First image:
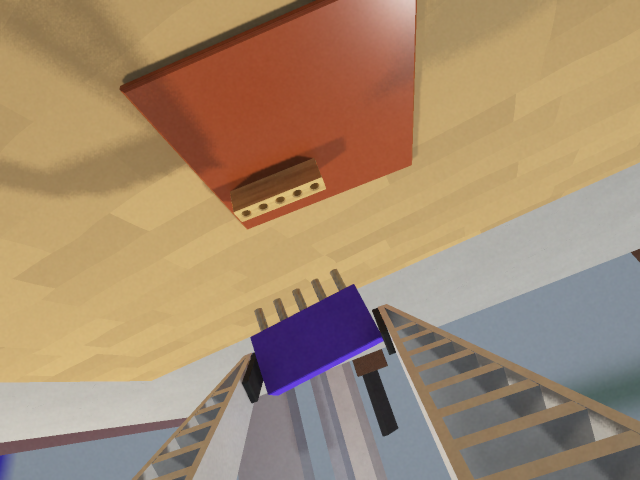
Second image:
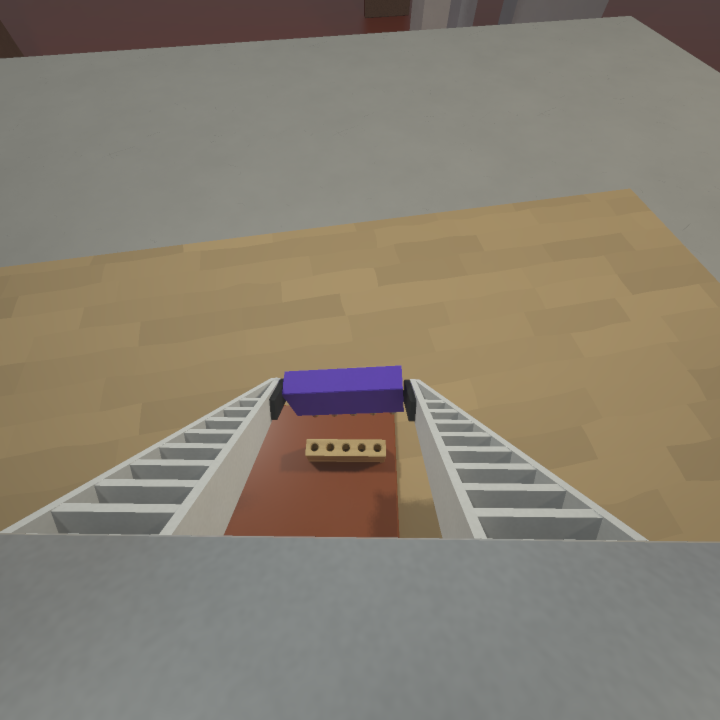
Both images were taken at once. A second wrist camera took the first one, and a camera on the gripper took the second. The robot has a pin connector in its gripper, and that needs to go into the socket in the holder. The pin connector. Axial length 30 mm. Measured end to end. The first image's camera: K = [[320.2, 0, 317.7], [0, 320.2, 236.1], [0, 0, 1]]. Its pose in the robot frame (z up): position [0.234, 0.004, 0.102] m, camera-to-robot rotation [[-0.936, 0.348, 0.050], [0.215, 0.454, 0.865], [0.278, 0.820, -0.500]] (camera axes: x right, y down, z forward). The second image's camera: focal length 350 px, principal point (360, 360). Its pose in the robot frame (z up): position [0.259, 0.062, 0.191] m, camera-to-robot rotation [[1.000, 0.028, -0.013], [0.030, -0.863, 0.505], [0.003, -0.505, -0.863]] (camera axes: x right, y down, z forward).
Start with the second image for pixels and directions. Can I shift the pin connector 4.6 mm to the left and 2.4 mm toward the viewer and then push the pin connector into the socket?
Not yet. Swing the pin connector's tail end 7° to the right, pivoting on its leading end. Then make that move, and slide it straight in.
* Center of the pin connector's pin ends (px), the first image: (295, 290)
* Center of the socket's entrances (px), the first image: (280, 200)
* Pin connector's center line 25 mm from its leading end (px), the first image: (322, 353)
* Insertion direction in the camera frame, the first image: [-0.28, -0.82, 0.50]
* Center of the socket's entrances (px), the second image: (345, 447)
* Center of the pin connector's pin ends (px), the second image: (353, 412)
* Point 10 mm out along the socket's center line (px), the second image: (345, 441)
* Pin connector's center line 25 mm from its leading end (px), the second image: (343, 385)
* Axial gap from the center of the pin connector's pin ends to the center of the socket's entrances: 40.5 mm
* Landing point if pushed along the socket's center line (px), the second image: (354, 442)
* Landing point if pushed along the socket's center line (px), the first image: (273, 207)
